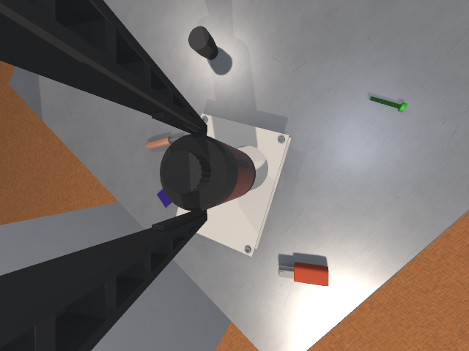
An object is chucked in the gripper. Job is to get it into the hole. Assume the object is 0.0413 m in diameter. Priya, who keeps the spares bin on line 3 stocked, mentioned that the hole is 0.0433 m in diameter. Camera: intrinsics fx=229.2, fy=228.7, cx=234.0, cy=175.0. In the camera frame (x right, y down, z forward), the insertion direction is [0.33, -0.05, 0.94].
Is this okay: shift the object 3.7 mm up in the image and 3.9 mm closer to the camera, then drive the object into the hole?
Not yet. Tilt the object's tail end 2.4° down in the image and 4.6° farther from the camera, pivoting on its leading end. Then make that move, and slide it straight in.
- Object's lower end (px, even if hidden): (232, 173)
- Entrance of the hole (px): (245, 168)
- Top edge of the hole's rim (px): (243, 145)
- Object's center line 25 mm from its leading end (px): (223, 173)
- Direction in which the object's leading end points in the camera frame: [0.26, 0.00, 0.97]
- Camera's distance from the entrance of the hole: 22.0 cm
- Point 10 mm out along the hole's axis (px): (242, 168)
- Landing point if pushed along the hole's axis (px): (242, 172)
